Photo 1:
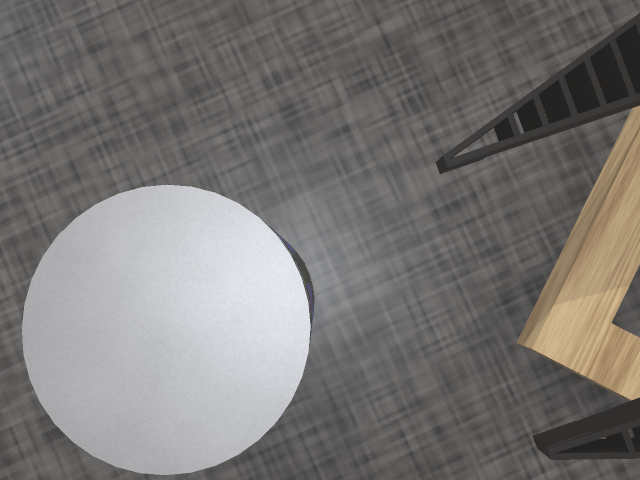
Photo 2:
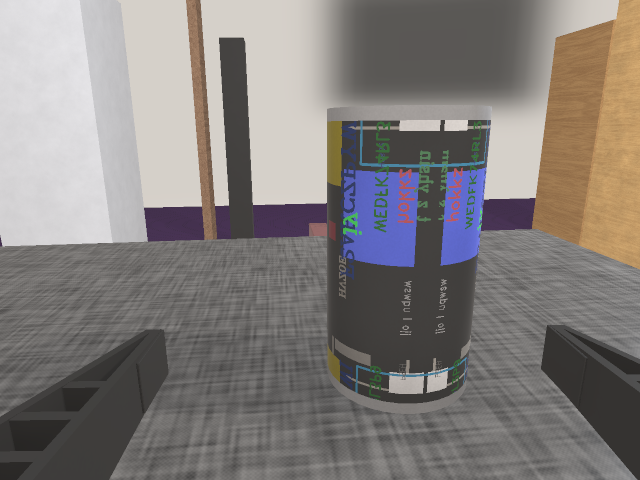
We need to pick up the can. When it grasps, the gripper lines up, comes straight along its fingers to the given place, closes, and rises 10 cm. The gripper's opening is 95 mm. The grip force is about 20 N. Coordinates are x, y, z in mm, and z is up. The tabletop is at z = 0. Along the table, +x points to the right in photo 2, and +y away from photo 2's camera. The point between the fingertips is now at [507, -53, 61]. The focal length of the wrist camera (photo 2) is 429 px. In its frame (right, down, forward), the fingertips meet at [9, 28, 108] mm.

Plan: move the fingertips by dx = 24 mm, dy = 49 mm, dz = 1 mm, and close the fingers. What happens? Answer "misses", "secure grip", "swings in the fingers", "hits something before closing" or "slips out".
misses
